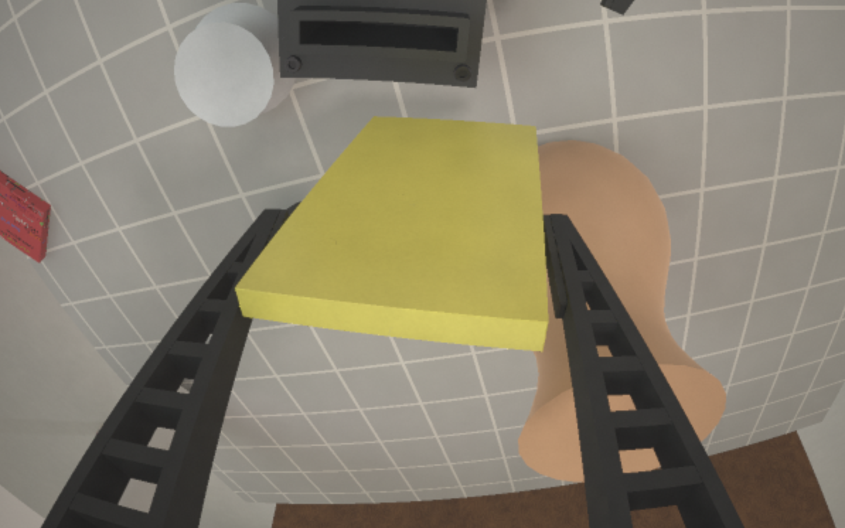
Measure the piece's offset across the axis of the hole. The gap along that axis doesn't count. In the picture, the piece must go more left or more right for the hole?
More left

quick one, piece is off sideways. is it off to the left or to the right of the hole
to the right

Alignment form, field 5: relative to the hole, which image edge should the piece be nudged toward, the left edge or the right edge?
Left edge

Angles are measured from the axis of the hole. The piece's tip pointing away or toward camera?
away

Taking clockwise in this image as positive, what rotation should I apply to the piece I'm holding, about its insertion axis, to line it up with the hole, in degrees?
+4.2°

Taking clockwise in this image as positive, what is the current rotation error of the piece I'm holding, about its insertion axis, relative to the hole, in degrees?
-4.2°

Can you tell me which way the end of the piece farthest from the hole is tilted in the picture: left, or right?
Left

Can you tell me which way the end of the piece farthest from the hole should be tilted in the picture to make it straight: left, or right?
Right

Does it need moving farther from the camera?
No.

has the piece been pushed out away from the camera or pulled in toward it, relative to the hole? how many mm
pushed out away from the camera, 19.0 mm
